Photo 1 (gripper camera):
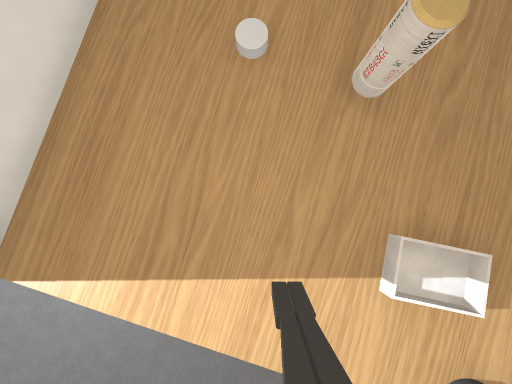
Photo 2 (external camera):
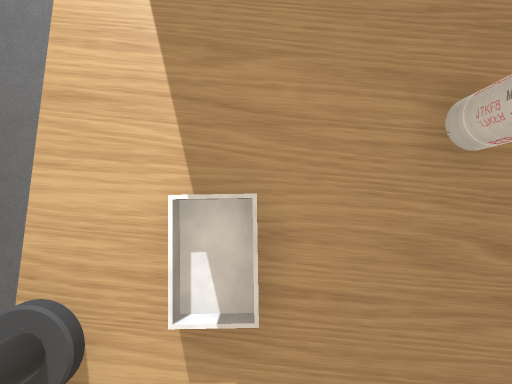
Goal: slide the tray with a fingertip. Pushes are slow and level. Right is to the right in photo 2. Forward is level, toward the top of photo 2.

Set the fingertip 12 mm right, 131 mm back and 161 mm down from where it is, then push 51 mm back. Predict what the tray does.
It slides along with almost no turn.
